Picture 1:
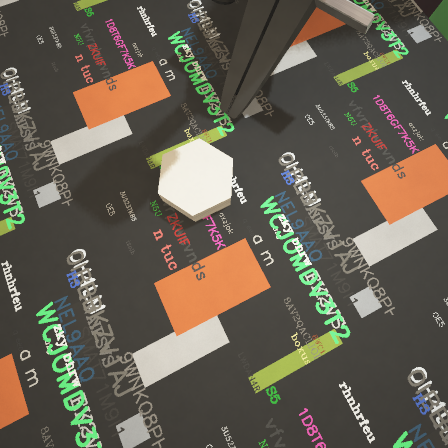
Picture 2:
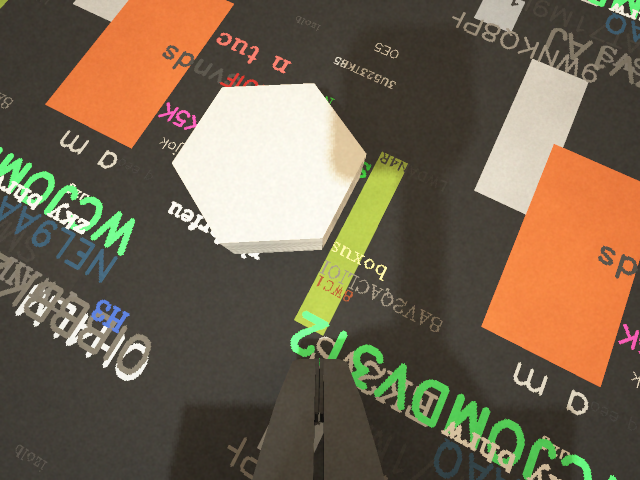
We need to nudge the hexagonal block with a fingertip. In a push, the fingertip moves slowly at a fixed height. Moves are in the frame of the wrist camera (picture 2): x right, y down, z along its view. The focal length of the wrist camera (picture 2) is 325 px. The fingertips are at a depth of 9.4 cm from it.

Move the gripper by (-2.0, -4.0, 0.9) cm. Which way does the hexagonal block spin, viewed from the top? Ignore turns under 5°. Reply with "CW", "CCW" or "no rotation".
CW

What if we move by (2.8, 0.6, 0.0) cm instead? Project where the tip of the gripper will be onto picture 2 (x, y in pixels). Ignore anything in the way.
(414, 383)
